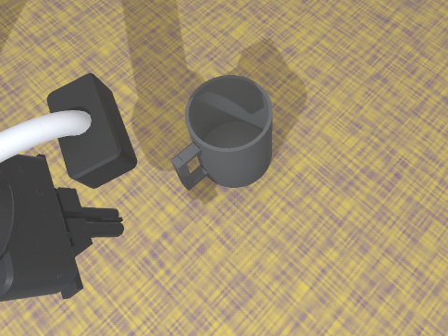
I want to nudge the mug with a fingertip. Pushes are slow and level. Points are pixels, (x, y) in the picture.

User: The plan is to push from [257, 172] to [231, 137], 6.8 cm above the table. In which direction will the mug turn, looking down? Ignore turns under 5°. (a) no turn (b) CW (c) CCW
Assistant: a
